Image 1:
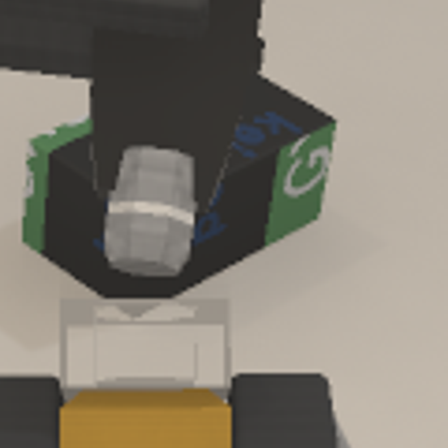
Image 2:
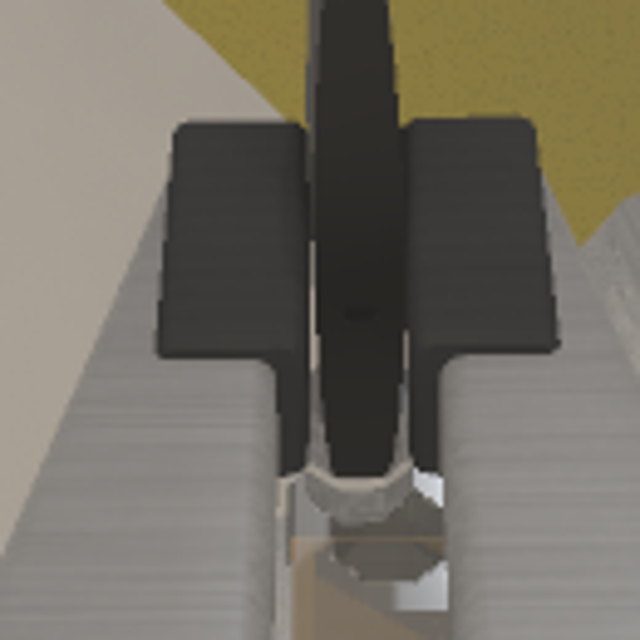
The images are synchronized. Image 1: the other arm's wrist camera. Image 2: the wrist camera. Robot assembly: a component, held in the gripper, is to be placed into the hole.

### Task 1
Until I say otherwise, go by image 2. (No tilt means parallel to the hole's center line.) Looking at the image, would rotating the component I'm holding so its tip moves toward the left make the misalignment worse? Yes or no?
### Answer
No
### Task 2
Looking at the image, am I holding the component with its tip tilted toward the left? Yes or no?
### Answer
No
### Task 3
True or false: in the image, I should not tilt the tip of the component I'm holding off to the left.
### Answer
False
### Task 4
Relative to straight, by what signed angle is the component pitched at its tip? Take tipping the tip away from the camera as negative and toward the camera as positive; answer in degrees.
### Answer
+8°
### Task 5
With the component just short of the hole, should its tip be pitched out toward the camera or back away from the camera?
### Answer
Back away from the camera
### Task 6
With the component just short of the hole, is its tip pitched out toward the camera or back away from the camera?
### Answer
Out toward the camera
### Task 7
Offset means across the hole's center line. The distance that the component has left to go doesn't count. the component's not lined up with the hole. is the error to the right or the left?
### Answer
to the left
